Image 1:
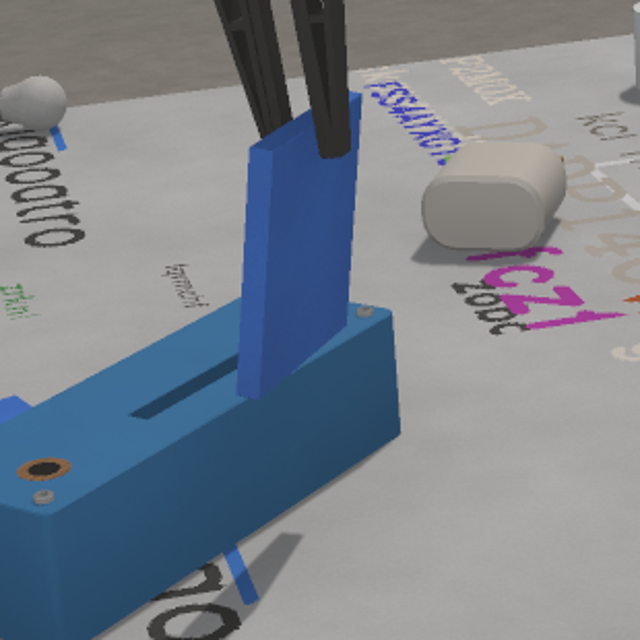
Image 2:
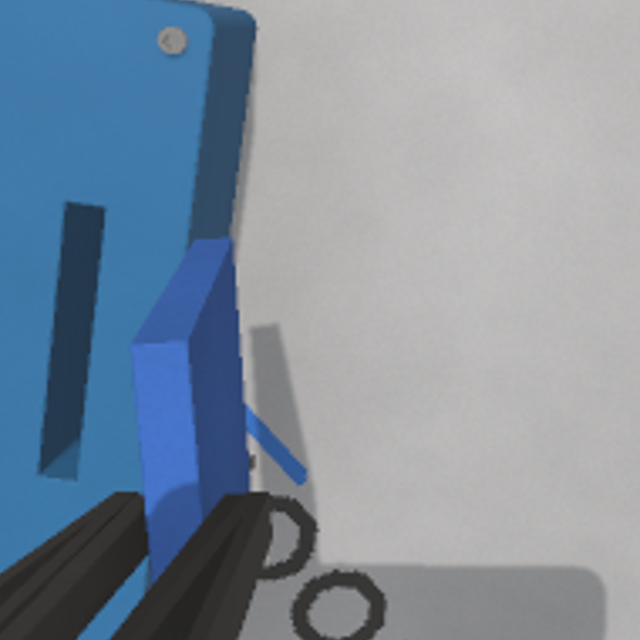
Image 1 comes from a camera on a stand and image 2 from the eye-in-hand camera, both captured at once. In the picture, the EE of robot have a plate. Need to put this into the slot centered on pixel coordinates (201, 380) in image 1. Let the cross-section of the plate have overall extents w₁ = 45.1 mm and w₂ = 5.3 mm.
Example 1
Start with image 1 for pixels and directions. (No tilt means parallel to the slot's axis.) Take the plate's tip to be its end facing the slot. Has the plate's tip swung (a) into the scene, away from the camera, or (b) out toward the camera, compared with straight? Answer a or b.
a

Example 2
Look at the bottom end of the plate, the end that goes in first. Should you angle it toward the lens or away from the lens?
toward

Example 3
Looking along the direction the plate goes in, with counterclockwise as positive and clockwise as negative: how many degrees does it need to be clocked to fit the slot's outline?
-11°

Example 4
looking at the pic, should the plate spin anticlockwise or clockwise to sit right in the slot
clockwise

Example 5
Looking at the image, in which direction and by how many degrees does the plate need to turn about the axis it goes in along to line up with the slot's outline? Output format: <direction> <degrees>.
clockwise 11

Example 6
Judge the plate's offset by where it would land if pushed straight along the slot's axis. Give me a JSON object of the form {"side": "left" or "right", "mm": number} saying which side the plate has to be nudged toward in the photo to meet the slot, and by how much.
{"side": "left", "mm": 20.5}

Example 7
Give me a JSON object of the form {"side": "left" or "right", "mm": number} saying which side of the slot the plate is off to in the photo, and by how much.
{"side": "right", "mm": 20.5}

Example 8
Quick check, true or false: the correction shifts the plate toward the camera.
False

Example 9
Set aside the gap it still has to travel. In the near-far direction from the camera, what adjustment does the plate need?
Move it farther from the camera.

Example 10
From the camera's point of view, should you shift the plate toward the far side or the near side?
The far side

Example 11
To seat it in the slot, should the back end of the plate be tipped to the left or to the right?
left
